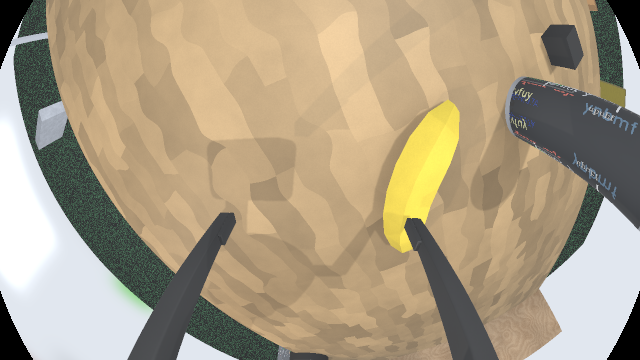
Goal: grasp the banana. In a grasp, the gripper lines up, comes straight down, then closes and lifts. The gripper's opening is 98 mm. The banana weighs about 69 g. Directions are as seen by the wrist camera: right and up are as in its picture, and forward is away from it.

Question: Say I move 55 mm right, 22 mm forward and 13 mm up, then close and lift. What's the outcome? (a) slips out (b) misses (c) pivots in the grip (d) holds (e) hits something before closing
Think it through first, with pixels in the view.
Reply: Open fingertips: (330, 192) and (458, 194)
Their height above the table: 11 mm
Way in: clear.
The fingers overlap it by 19 mm from their tips.
Width at the pads: 34 mm
Once gripped, the pads press on it head-on.
Weight: about 69 g
Center of mass: (416, 191), 3 mm horizontally from the middle of where it's gripped
The pads can hold that.
Answer: d

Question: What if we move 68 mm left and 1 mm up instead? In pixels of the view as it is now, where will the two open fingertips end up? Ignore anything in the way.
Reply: (152, 209) and (285, 223)

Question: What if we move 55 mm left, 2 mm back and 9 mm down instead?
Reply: (165, 225) and (309, 241)

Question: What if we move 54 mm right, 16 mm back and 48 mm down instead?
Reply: (330, 309) and (477, 290)

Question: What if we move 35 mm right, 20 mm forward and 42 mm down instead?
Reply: (299, 273) and (431, 268)
